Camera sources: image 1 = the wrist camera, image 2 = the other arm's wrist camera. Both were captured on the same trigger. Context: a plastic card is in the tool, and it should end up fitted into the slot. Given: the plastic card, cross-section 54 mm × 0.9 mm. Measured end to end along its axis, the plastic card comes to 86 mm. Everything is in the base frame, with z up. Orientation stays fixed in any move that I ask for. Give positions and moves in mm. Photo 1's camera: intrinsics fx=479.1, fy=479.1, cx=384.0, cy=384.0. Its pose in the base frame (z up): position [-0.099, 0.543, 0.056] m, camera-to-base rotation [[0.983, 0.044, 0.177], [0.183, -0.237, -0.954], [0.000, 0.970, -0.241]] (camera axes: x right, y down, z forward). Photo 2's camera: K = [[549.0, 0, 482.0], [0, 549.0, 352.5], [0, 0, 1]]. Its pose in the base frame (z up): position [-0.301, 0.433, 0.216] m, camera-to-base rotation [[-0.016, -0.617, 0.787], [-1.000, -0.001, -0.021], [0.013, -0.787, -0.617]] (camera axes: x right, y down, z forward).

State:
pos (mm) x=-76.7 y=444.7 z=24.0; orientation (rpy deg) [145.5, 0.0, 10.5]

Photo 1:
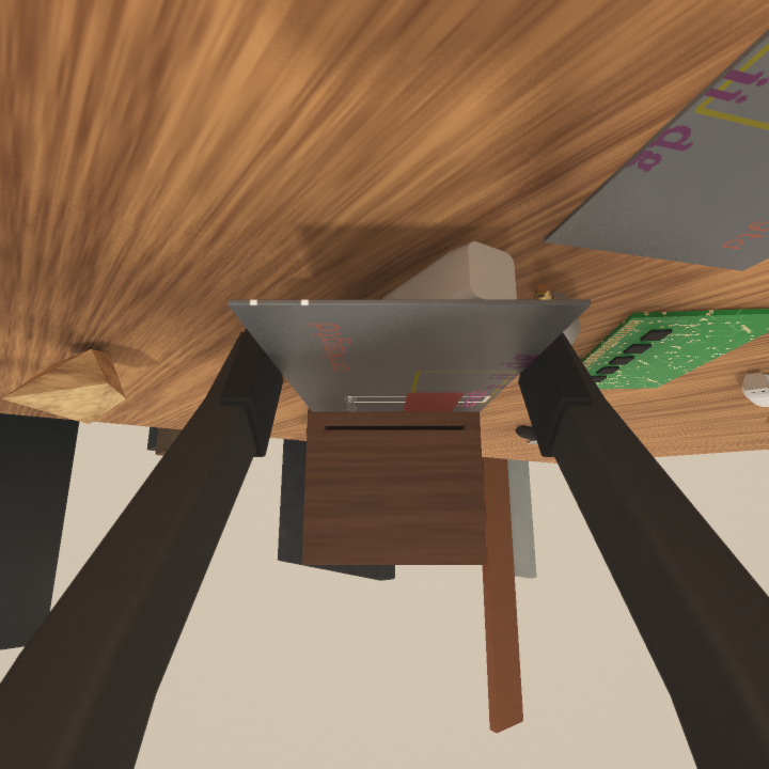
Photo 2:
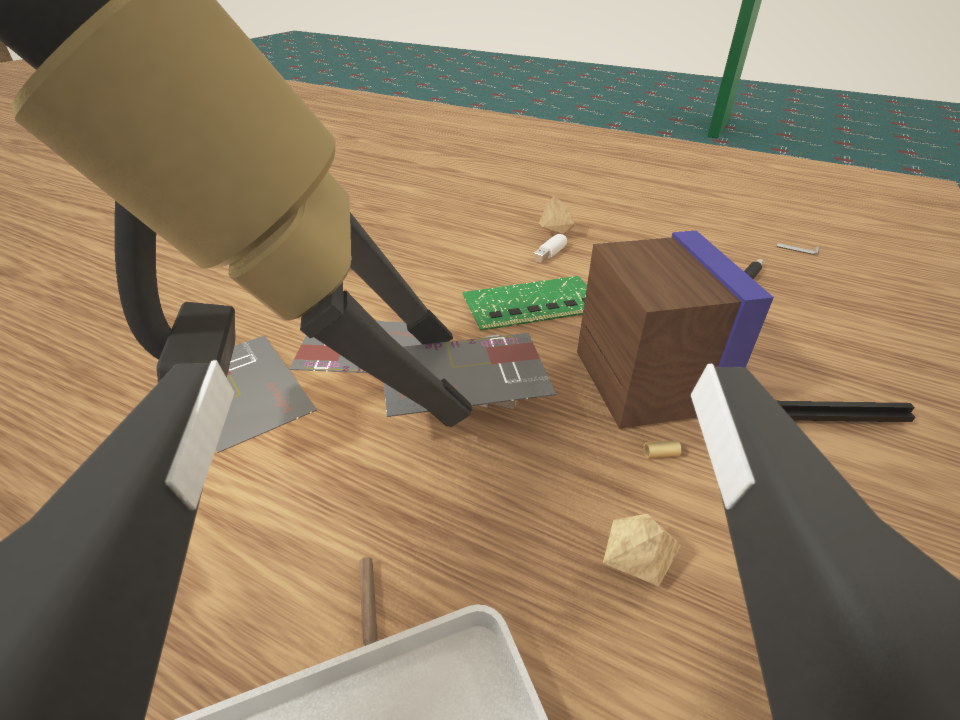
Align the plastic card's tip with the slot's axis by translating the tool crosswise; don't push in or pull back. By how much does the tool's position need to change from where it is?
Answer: x=0.1 y=0.0 z=-0.2

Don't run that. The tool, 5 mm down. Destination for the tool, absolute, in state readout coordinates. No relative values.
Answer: x=-76.7 y=444.7 z=19.0

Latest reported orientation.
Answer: [145.5, 0.0, 10.5]
